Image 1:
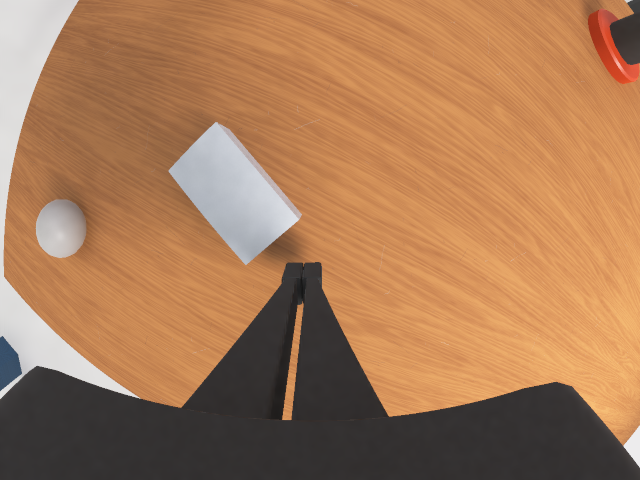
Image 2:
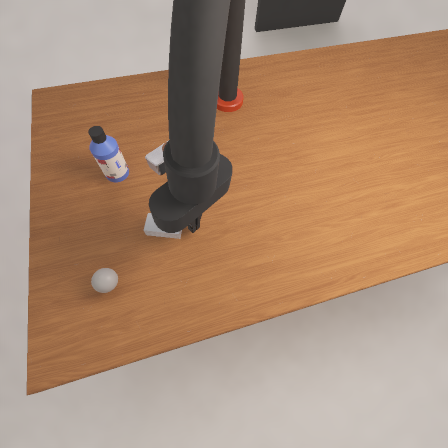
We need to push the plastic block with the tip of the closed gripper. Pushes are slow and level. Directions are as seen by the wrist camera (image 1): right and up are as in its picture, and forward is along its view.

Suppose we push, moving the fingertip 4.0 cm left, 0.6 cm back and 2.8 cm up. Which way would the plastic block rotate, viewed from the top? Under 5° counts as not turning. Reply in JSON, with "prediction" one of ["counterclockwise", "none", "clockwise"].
{"prediction": "clockwise"}

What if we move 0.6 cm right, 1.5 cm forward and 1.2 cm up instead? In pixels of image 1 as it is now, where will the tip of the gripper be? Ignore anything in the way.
(314, 253)
